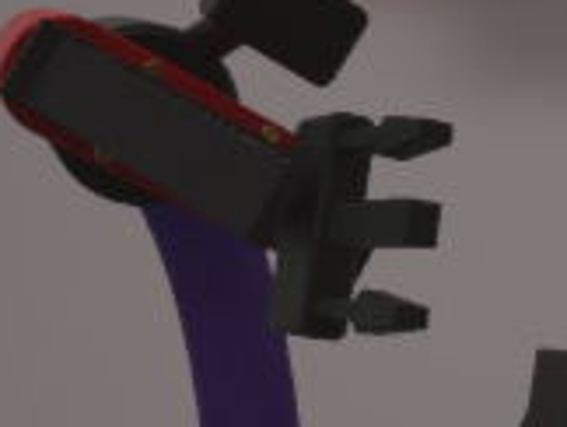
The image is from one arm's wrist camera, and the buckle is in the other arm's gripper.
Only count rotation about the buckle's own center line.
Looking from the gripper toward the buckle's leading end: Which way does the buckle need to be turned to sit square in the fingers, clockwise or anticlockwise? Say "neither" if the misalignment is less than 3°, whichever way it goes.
anticlockwise
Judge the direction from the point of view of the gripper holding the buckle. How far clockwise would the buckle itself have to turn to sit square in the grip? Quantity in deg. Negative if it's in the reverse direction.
-17
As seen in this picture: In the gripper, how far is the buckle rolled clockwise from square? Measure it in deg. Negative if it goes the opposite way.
-17
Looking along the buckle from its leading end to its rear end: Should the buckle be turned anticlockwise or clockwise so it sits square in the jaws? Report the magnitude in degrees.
clockwise, 17°
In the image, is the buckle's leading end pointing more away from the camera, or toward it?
toward
